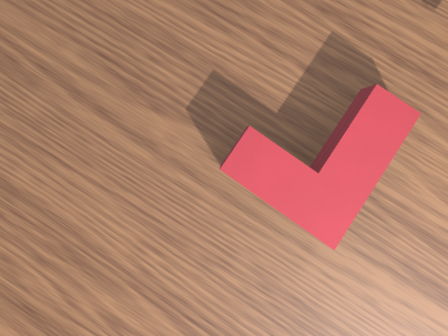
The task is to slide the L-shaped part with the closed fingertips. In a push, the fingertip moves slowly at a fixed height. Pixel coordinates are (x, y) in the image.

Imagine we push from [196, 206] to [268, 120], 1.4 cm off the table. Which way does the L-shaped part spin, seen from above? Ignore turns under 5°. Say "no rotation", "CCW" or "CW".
CW
